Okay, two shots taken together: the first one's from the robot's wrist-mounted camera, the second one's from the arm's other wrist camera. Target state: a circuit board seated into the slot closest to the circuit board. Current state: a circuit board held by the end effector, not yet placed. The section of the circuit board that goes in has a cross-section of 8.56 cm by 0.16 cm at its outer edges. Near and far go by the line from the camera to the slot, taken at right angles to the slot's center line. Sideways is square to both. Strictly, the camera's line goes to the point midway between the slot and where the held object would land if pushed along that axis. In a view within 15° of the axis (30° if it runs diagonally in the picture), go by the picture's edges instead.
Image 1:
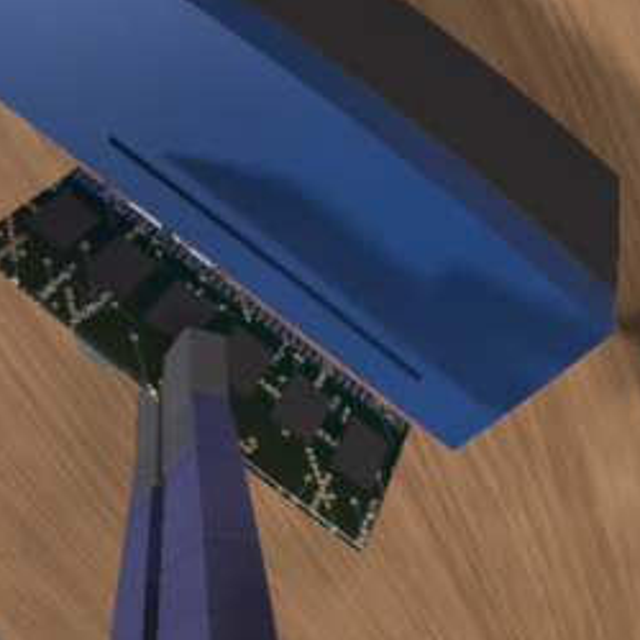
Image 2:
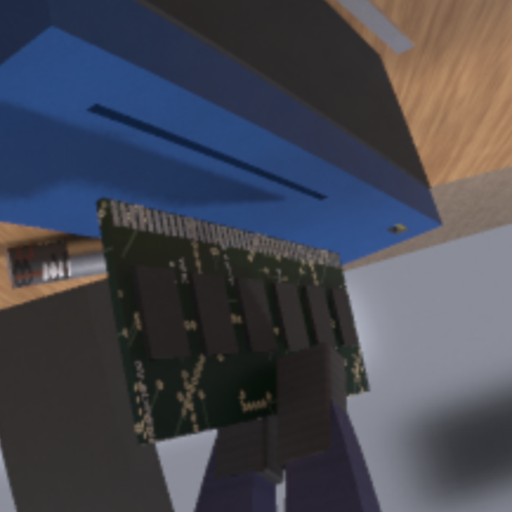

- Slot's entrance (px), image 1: (265, 257)
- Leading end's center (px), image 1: (244, 296)
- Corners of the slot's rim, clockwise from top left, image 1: (116, 139), (418, 372), (412, 377), (113, 146)
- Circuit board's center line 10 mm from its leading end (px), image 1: (223, 323)
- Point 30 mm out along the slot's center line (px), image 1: (201, 340)
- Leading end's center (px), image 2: (249, 233)
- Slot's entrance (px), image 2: (237, 163)
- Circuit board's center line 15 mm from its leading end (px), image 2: (265, 309)
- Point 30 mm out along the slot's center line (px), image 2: (279, 306)
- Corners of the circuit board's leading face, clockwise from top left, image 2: (104, 202), (113, 198), (335, 251), (329, 253)
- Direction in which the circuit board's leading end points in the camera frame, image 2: [-0.21, -0.97, 0.16]
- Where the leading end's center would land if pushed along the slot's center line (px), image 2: (229, 164)
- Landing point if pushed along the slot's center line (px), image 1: (273, 258)
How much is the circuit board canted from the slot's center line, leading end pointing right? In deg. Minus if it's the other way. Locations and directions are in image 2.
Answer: +4.2
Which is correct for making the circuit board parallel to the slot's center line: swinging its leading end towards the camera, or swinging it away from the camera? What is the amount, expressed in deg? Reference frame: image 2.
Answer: 2.2° away
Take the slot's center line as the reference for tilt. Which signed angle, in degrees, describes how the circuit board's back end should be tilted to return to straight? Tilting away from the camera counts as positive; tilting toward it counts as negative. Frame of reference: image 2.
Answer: -2.2°
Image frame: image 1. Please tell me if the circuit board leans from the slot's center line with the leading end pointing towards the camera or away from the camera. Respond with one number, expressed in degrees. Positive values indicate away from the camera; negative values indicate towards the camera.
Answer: +4.8
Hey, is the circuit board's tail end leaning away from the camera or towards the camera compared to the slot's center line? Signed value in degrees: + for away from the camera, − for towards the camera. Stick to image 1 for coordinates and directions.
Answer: -4.8
